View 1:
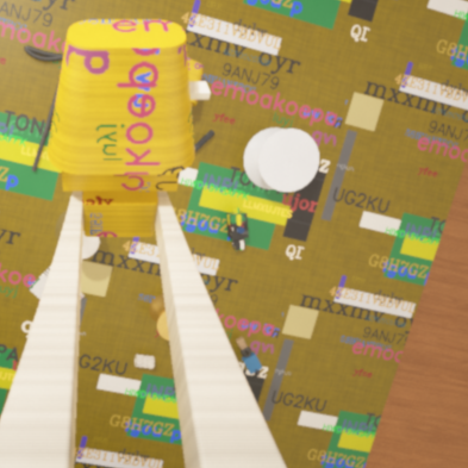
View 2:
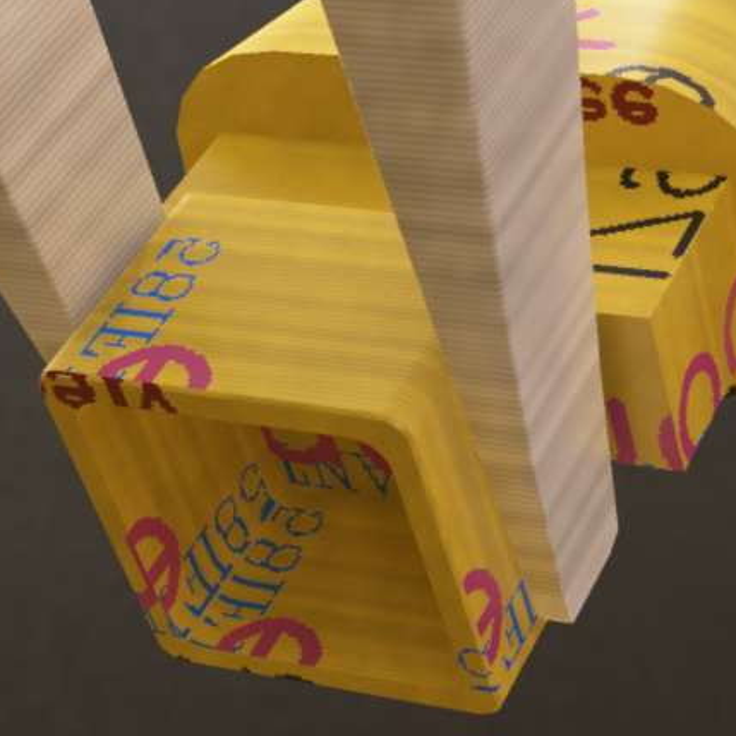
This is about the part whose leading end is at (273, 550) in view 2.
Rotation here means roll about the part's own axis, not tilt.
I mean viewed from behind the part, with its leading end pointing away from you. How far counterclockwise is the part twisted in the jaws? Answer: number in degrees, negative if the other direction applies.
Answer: 0.0
